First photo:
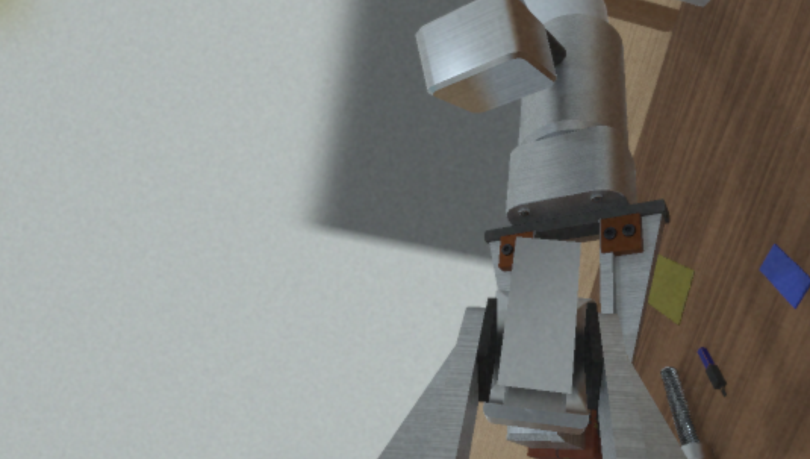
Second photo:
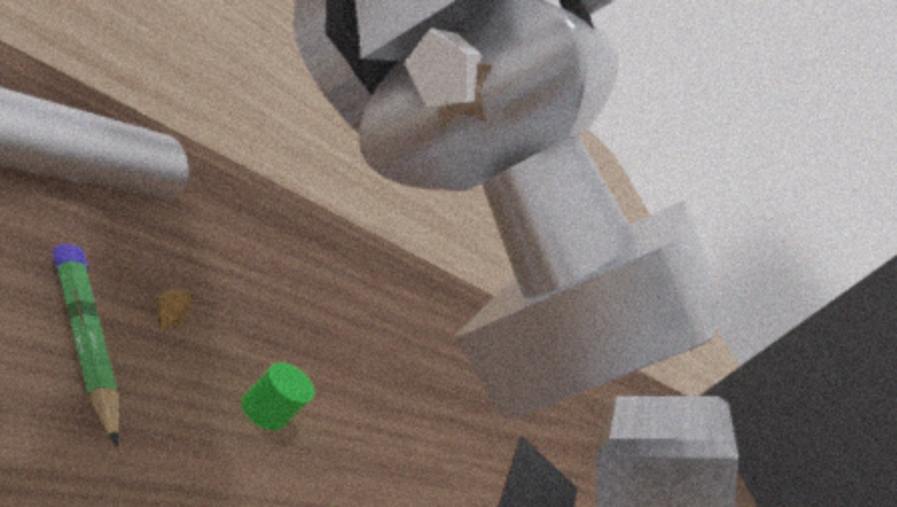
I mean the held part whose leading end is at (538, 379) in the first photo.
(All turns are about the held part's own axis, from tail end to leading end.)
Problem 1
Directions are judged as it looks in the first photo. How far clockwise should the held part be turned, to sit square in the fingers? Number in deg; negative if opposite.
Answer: -3
